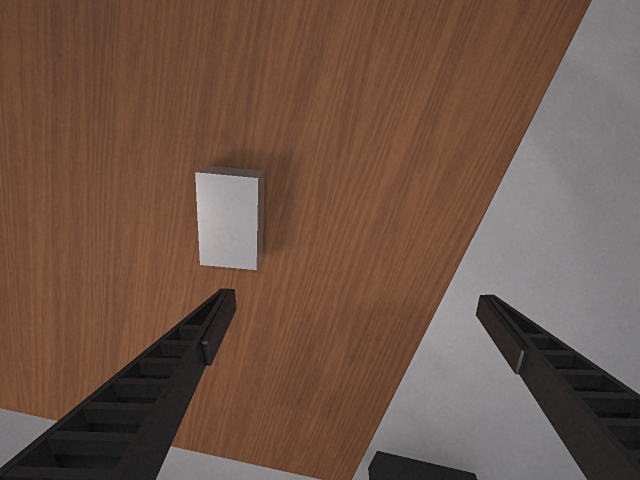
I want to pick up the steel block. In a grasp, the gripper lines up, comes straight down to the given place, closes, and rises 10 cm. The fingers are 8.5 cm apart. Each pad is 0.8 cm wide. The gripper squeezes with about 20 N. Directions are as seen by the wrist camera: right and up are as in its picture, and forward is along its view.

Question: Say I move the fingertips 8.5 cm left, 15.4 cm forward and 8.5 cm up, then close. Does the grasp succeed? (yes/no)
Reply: no

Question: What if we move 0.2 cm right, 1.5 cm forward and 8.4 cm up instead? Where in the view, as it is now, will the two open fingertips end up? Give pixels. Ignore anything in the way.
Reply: (251, 83) and (465, 85)

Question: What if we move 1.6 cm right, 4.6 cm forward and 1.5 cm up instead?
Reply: (292, 251) and (467, 254)

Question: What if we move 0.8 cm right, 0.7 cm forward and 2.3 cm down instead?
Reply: (260, 357) and (489, 364)

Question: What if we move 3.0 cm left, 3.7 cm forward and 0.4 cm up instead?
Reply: (191, 275) and (375, 279)

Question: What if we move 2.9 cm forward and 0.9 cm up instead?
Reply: (252, 266) and (446, 271)

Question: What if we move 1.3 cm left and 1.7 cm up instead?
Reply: (198, 250) and (439, 254)

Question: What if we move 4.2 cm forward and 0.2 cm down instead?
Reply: (257, 288) and (436, 292)

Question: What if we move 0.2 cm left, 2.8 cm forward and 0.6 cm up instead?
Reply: (245, 273) and (441, 277)
